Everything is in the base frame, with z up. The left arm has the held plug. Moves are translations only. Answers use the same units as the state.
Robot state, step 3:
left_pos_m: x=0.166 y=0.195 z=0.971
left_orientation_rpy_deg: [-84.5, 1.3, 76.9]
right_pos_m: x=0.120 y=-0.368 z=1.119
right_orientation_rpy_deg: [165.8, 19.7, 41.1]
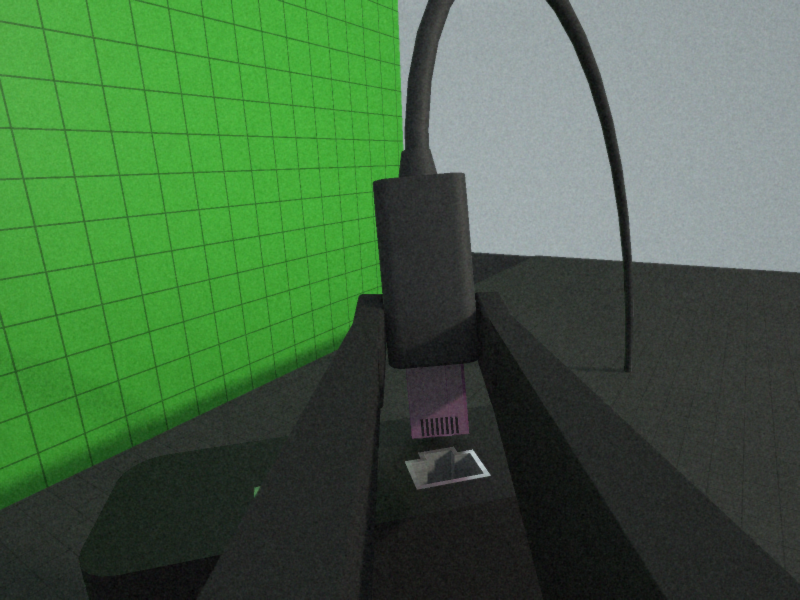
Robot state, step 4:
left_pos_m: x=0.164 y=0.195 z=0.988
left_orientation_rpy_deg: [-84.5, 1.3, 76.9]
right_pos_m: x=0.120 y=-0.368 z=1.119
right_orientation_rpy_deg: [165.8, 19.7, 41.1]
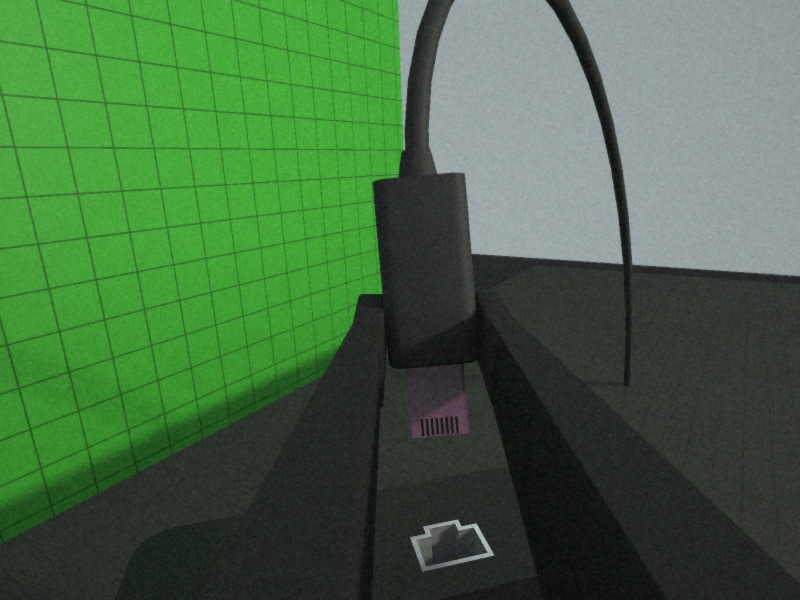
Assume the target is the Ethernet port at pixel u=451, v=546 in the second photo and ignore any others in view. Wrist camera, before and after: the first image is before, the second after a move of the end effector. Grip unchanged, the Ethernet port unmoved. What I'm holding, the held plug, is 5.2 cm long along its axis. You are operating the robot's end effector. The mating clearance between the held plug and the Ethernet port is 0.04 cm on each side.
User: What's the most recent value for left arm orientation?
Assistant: [-84.5, 1.3, 76.9]
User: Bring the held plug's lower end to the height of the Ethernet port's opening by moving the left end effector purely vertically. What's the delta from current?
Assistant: x=0.000 y=0.000 z=-0.019
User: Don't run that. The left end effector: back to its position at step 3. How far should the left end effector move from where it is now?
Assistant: x=0.002 y=0.000 z=-0.017
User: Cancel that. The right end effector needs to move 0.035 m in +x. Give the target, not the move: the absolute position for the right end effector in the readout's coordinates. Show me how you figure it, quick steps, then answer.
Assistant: Now at x=0.120 y=-0.368 z=1.119
Move by x=0.035 y=0.000 z=0.000
x: 0.120 + 0.035 = 0.155
y: -0.368 + 0.000 = -0.368
z: 1.119 + 0.000 = 1.119
Answer: x=0.155 y=-0.368 z=1.119
